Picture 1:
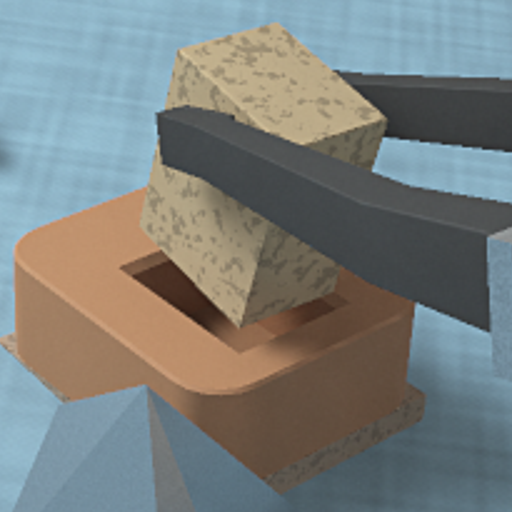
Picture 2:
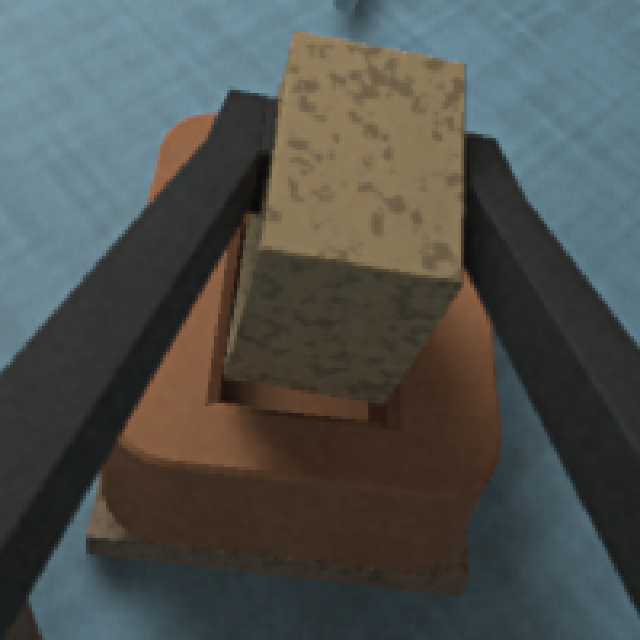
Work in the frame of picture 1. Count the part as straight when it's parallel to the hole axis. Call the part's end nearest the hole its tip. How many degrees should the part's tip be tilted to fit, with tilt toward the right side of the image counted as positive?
9°
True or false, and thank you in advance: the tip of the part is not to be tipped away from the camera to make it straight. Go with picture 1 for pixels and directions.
True
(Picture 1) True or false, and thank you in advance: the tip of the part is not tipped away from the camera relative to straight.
False
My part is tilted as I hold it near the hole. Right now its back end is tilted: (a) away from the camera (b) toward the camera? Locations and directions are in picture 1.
b
